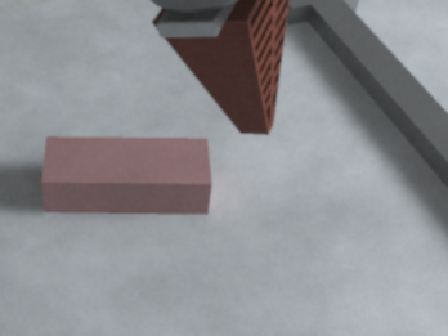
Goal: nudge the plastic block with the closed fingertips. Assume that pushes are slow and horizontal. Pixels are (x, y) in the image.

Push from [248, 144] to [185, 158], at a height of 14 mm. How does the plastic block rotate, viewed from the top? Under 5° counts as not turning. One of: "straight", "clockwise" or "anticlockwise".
straight
